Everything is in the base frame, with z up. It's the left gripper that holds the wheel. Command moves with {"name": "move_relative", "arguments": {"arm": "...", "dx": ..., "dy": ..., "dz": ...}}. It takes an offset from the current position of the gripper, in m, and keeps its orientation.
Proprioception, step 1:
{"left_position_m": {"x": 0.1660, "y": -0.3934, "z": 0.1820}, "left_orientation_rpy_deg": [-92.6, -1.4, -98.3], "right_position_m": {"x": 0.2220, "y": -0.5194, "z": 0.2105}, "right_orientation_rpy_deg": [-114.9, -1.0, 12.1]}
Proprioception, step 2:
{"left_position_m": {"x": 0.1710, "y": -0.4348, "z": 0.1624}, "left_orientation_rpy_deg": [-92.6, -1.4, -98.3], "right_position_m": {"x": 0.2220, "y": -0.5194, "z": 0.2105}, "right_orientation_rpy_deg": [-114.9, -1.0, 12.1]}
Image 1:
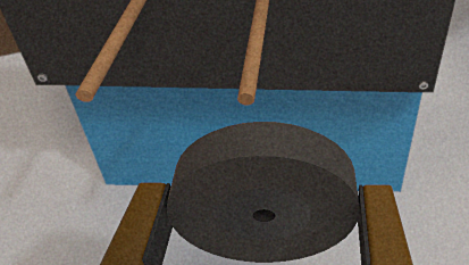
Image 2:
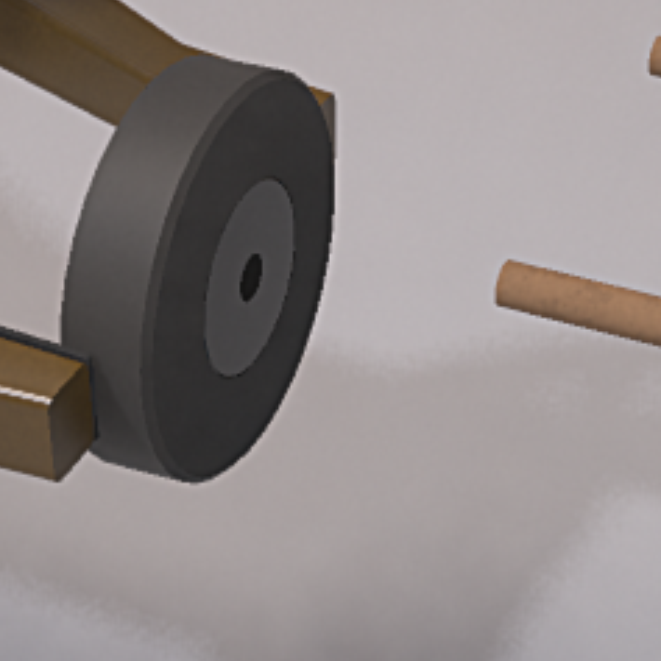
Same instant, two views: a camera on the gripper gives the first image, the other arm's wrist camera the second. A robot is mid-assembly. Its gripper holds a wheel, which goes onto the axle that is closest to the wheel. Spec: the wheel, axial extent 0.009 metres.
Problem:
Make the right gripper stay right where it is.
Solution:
{"name": "move_relative", "arguments": {"arm": "right", "dx": 0.0000, "dy": 0.0000, "dz": 0.0000}}
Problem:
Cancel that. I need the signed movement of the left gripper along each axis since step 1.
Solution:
{"x": 0.0050, "y": -0.0414, "z": -0.0196}
